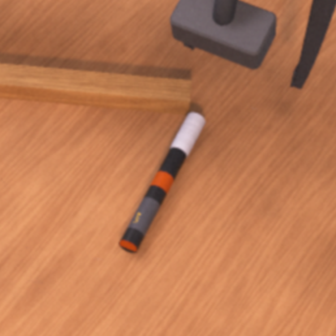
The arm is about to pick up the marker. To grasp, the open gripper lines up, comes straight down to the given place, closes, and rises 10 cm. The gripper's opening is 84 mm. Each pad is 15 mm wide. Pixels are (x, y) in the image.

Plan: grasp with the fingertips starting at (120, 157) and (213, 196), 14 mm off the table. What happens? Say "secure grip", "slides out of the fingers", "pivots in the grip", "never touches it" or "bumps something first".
slides out of the fingers
